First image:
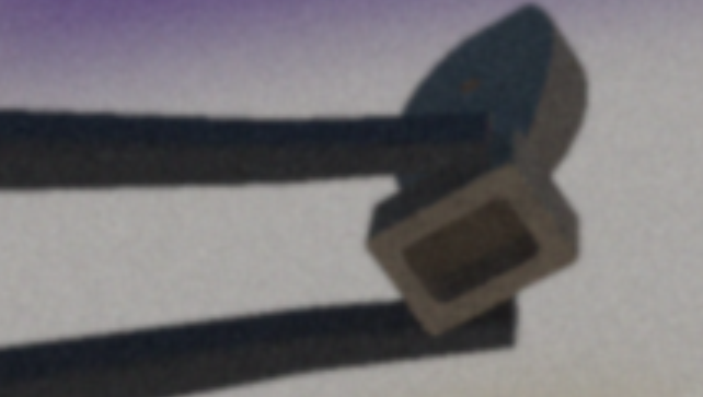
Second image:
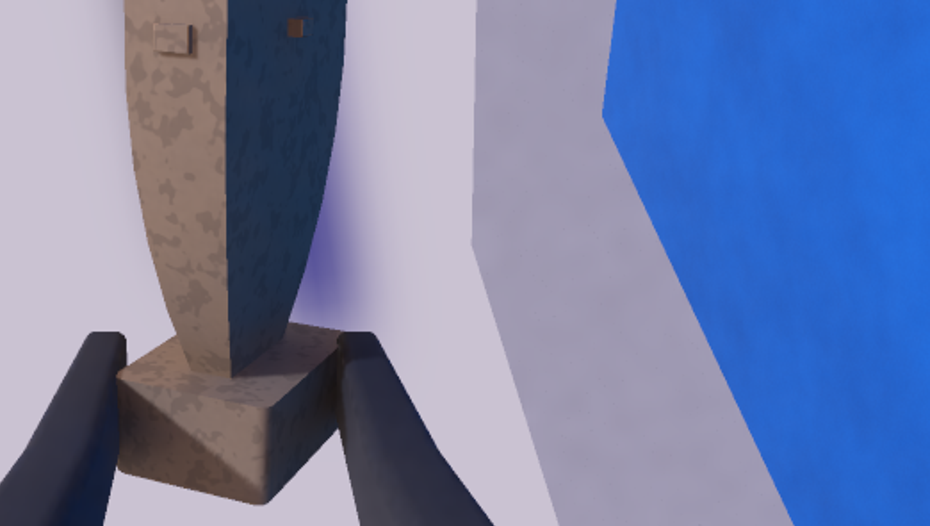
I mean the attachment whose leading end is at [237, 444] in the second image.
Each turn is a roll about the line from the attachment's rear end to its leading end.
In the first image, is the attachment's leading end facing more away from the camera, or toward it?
toward

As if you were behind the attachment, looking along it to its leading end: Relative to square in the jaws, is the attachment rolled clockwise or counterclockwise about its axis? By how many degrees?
clockwise, 25°

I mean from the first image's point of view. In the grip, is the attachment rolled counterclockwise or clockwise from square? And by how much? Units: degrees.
counterclockwise, 25°
